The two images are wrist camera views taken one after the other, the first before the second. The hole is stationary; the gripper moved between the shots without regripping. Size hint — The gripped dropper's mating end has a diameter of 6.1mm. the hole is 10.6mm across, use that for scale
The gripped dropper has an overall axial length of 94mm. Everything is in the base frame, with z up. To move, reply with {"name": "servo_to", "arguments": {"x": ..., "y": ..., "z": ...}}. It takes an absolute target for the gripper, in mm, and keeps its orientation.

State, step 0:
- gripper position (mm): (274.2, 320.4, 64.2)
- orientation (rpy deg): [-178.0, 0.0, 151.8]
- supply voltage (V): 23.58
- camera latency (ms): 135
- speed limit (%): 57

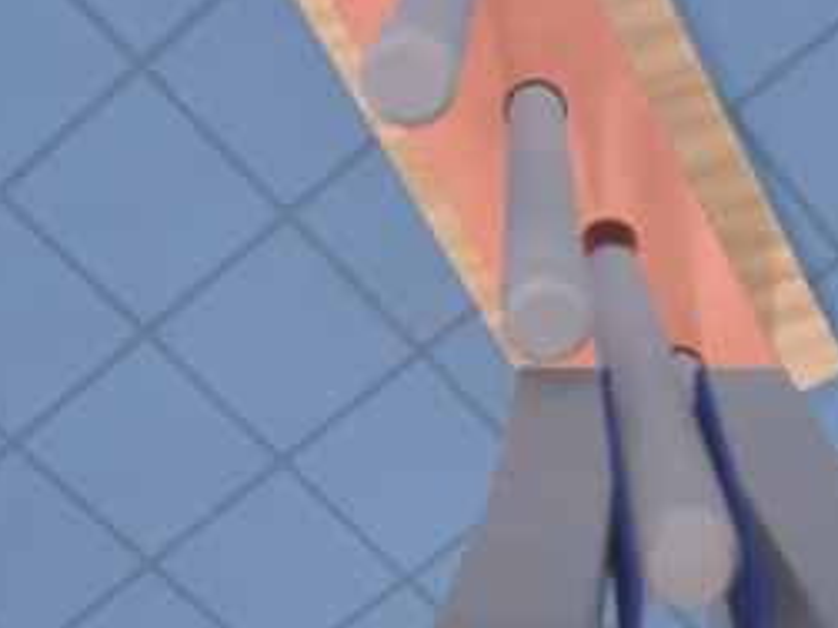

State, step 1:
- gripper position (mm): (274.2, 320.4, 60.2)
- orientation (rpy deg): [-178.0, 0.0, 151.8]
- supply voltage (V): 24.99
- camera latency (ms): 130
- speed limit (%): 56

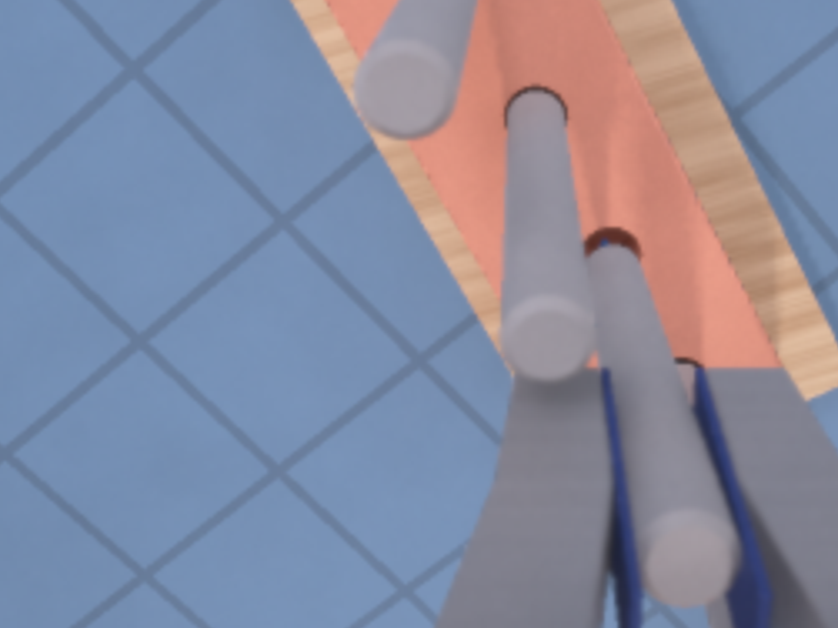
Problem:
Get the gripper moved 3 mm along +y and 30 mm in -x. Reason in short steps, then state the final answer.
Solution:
Now at (274.2, 320.4, 60.2)
Move by (-30.0, 3.0, 0.0)
x: 274.2 - 30.0 = 244.2
y: 320.4 + 3.0 = 323.4
z: 60.2 + 0.0 = 60.2
Final answer: {"name": "servo_to", "arguments": {"x": 244.2, "y": 323.4, "z": 60.2}}

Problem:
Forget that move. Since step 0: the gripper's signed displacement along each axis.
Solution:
(0.0, 0.0, -4.0)
